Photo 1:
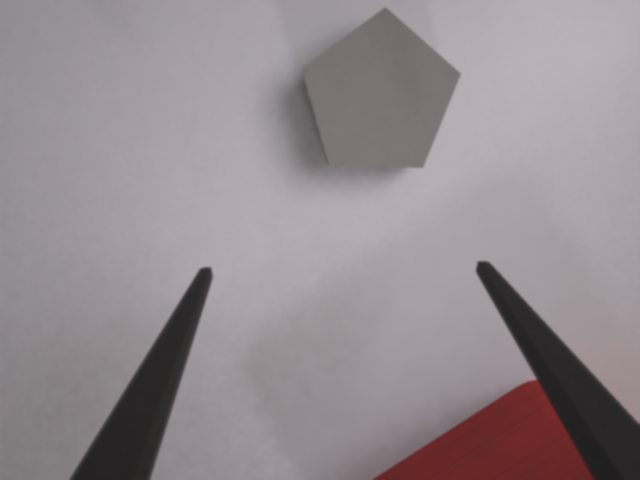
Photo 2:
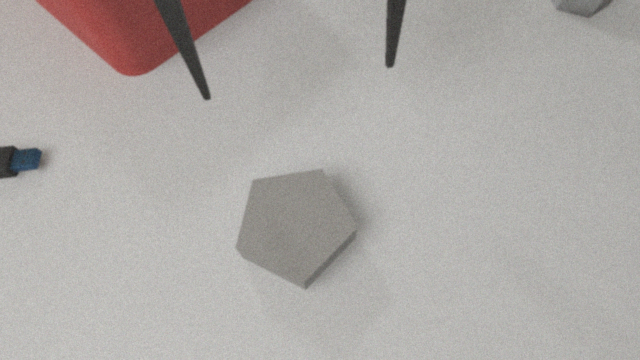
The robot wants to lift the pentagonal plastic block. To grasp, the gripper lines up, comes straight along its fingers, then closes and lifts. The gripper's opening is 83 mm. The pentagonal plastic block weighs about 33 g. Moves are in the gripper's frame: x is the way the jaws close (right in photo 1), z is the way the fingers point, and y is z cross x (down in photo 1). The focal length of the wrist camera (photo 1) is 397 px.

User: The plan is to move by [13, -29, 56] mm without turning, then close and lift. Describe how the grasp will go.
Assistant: It's held firmly, and lifts cleanly.

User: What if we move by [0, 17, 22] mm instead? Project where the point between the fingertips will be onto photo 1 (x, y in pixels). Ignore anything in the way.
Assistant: [339, 270]
